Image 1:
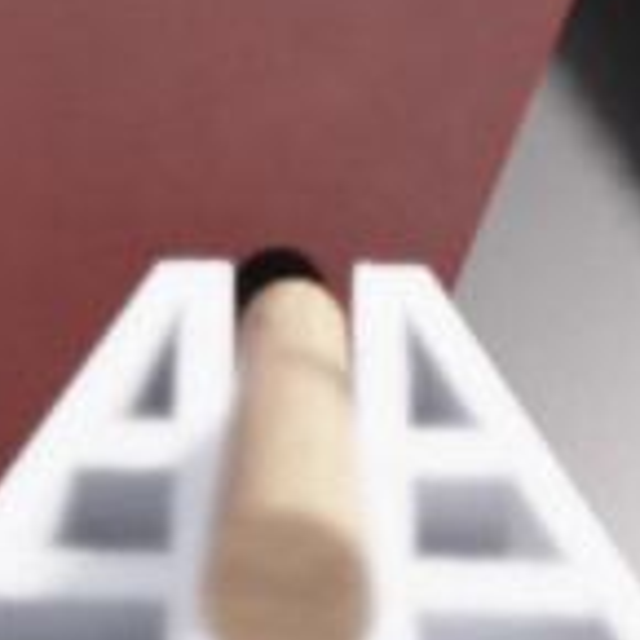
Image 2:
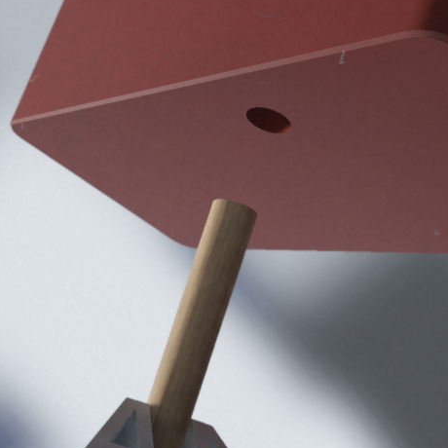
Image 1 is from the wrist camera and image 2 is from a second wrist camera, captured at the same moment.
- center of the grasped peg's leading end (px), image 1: (292, 334)
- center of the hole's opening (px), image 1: (278, 296)
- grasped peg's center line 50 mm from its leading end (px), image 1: (291, 478)
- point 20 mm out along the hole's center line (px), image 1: (301, 359)
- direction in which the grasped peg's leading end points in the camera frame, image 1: [0.06, 0.14, 0.99]
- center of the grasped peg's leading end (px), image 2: (235, 208)
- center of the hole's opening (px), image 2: (268, 120)
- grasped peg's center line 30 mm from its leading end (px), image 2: (161, 434)
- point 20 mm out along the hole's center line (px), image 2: (215, 260)
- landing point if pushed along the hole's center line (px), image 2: (268, 120)
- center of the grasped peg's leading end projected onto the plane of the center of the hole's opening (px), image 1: (278, 296)
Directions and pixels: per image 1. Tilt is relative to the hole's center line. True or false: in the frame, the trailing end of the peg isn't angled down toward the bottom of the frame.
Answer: True
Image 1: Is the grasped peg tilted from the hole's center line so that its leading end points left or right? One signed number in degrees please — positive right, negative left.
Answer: 4
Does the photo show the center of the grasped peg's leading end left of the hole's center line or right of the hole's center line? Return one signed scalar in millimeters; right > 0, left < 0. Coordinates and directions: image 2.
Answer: 0.0
